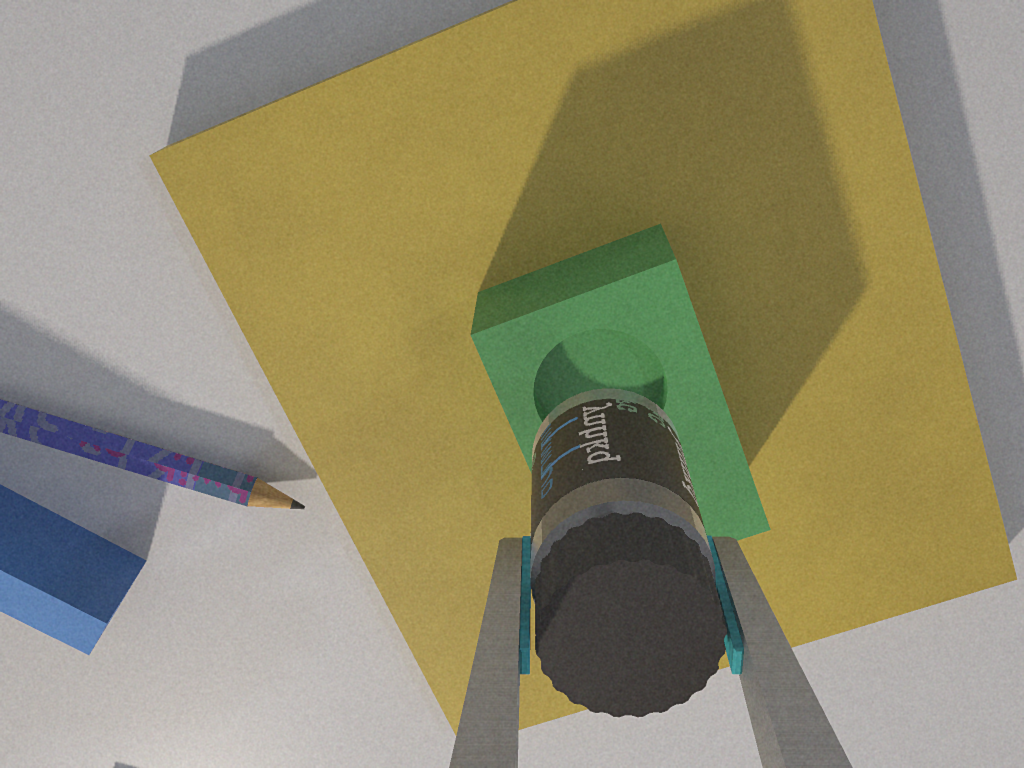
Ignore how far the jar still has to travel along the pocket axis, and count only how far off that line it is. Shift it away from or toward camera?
Away
